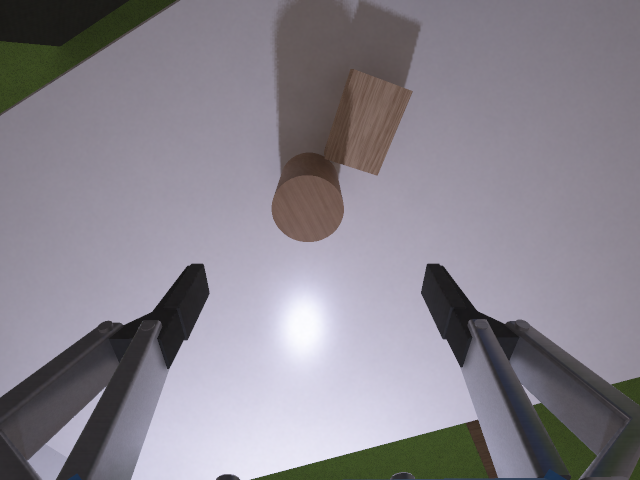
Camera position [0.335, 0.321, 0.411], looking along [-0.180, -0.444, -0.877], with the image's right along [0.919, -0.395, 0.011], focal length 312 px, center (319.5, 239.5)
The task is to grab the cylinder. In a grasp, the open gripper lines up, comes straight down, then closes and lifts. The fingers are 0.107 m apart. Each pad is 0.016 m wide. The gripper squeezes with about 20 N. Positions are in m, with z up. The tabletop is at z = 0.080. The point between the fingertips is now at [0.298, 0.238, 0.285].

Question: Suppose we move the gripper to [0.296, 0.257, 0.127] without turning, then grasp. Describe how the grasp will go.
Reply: It slips out as the fingers close.
